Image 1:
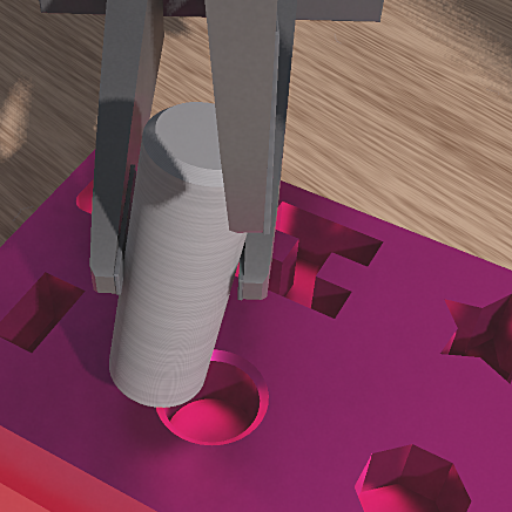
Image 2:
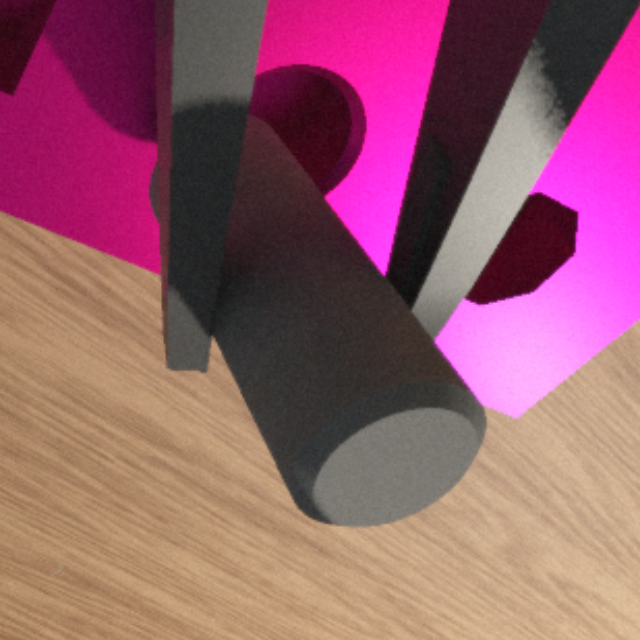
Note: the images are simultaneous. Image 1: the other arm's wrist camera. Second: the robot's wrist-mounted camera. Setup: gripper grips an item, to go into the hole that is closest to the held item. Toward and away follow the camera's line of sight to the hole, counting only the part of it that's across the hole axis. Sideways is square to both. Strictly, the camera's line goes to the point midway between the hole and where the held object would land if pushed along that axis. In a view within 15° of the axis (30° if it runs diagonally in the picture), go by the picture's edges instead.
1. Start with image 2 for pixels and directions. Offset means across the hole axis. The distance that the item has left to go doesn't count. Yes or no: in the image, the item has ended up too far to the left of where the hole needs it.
Yes
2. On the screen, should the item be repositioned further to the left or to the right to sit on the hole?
It should be repositioned further to the right.
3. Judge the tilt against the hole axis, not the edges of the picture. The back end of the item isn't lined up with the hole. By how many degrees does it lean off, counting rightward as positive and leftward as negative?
+10°
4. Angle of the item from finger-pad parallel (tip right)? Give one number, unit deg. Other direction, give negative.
-10
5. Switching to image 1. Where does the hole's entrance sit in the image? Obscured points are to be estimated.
[211, 395]
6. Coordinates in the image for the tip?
[156, 372]
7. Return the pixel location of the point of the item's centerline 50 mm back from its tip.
[190, 215]
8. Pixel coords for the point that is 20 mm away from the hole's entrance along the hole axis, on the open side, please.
[212, 346]
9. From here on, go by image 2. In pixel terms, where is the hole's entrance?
[283, 144]
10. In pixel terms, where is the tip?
[213, 174]
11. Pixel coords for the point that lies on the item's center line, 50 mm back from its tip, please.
[329, 364]
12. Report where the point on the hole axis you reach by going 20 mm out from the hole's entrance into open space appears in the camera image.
[305, 211]
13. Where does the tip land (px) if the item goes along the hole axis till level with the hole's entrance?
[207, 146]
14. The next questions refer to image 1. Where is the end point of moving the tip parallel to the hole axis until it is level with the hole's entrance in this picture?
[158, 393]
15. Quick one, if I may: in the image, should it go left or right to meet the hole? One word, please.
right
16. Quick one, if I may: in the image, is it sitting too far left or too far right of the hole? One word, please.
left
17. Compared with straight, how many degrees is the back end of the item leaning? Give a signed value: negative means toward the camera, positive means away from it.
+3°
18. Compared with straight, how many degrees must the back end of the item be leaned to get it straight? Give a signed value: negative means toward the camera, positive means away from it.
-3°
